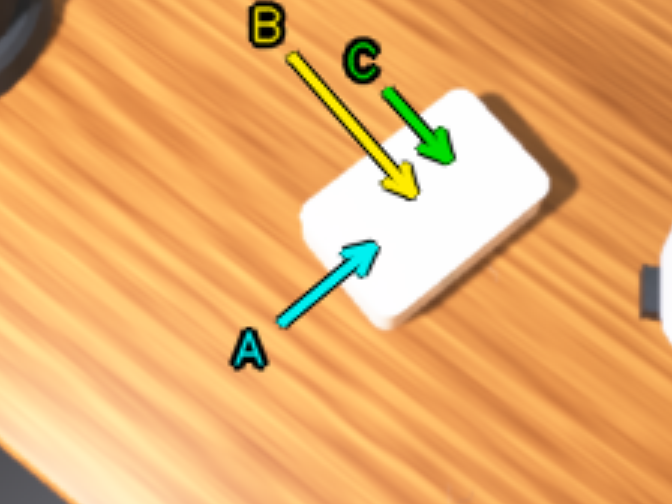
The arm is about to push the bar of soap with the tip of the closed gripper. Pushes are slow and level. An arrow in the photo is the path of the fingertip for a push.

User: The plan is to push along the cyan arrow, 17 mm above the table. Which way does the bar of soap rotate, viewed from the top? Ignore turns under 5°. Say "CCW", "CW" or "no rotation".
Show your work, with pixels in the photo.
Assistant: The push goes from (282, 321) to (372, 247).
In the photo, it goes mostly right.
The center of mass is at (423, 208). Projected to the push's height, it's at (424, 203).
The push's line passes through the center of mass.
Pushing right, through the center of mass, slides it with almost no turn.
Answer: no rotation
